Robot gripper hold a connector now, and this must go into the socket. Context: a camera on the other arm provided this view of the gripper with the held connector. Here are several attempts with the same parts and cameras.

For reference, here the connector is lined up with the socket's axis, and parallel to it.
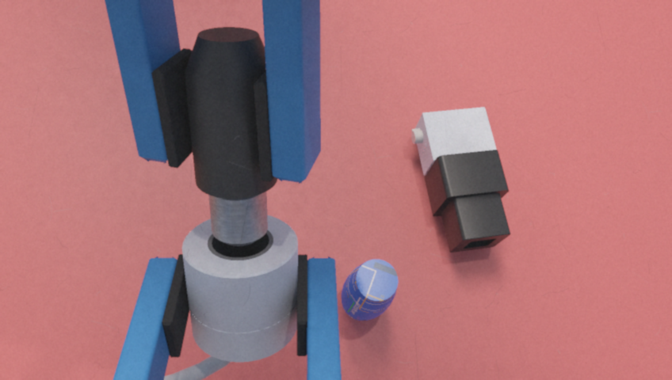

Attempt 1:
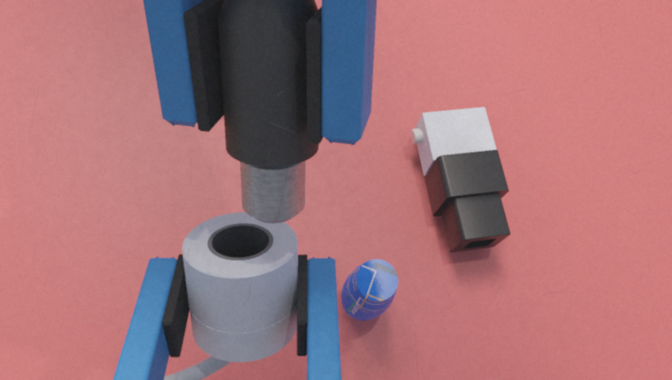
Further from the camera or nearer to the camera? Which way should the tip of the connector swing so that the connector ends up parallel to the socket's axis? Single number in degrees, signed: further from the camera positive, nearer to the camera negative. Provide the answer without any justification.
-0.2
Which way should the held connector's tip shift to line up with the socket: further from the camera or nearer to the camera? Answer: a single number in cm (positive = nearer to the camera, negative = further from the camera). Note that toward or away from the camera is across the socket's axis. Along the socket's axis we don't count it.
-1.1
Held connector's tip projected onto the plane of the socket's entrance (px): (275, 268)

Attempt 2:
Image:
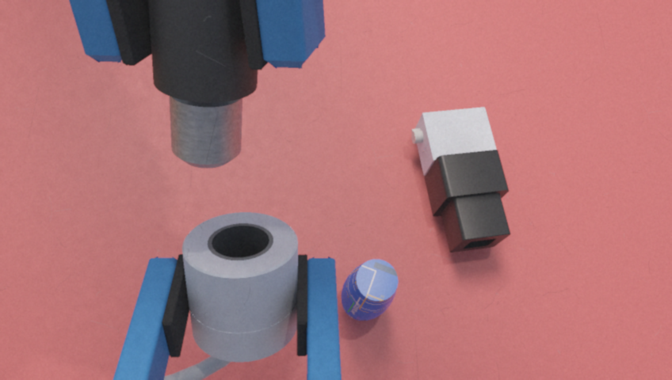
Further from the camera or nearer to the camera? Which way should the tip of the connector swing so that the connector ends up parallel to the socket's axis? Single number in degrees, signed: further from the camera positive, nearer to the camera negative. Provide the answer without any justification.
-3.3
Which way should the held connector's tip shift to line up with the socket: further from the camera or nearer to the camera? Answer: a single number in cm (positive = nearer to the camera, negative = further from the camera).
-1.1
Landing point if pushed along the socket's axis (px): (217, 274)

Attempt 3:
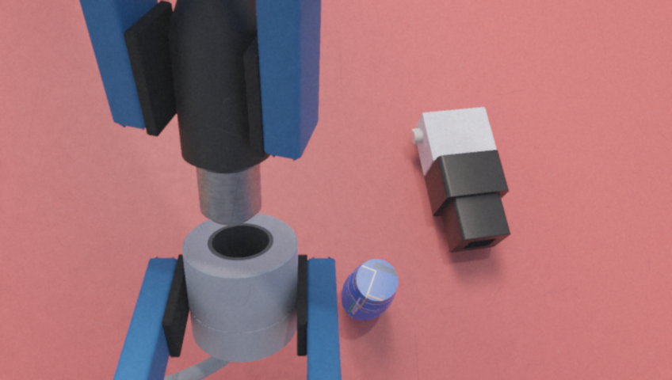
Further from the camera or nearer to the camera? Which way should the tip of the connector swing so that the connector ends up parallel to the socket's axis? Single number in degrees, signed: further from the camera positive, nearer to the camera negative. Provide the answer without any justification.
0.0
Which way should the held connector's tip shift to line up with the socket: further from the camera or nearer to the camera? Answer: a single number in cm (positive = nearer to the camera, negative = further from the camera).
-0.7
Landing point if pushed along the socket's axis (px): (234, 259)

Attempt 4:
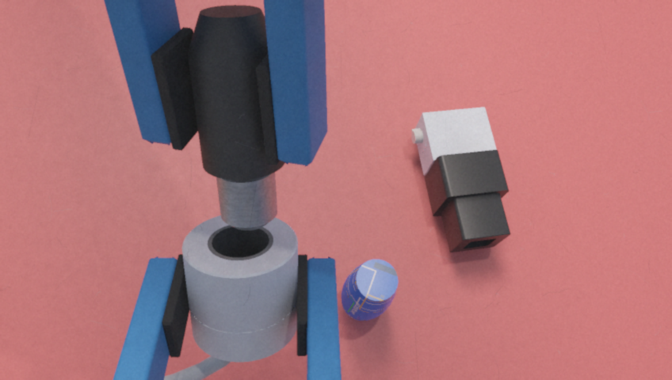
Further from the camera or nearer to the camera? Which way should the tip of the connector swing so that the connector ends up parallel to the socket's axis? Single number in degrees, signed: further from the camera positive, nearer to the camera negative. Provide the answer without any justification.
0.7
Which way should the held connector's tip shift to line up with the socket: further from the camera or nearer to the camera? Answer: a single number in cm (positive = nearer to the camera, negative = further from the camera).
0.0
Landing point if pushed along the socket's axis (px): (251, 241)

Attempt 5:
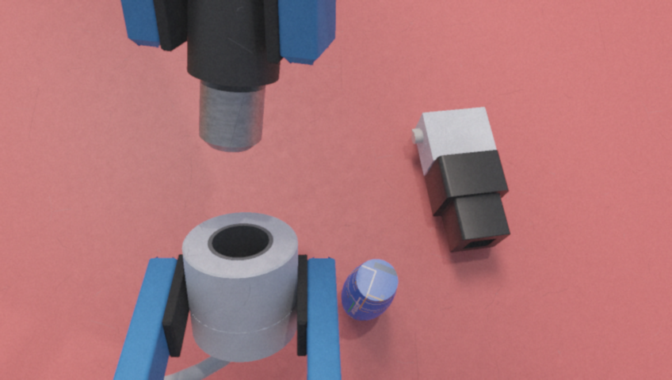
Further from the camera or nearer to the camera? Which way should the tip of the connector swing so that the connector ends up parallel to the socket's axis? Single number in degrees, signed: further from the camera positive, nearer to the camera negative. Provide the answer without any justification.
2.5
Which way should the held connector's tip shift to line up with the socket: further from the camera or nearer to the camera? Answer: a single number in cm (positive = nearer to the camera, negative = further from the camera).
-0.2
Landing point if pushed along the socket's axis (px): (236, 247)

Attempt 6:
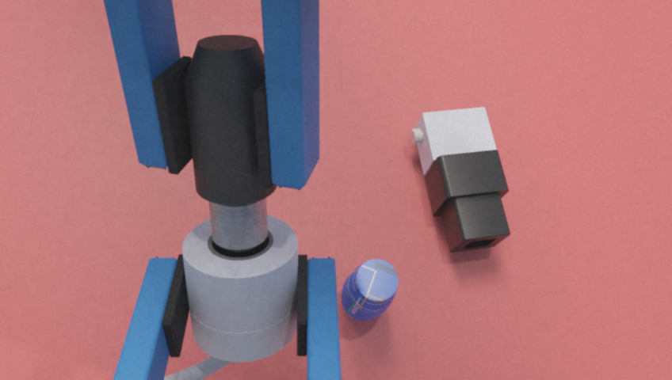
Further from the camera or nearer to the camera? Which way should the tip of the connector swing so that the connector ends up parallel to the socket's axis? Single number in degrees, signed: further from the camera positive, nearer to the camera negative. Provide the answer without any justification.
0.1
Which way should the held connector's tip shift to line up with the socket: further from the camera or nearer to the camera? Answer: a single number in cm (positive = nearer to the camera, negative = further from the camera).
0.0
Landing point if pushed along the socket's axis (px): (240, 241)

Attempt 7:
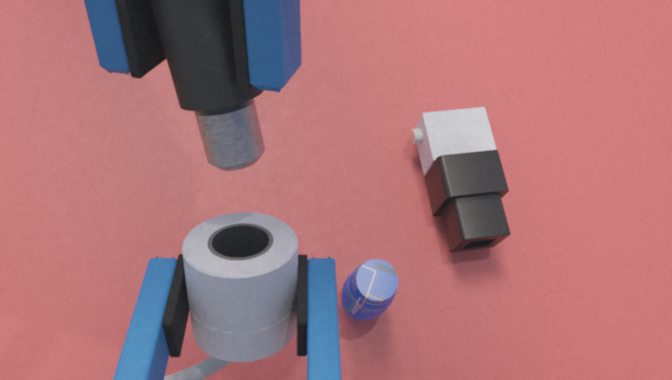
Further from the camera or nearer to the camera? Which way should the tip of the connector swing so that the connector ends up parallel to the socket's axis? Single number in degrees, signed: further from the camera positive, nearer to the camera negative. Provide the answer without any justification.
6.5
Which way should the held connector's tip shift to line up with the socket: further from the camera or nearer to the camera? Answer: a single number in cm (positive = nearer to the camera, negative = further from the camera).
0.2
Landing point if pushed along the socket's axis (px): (242, 235)
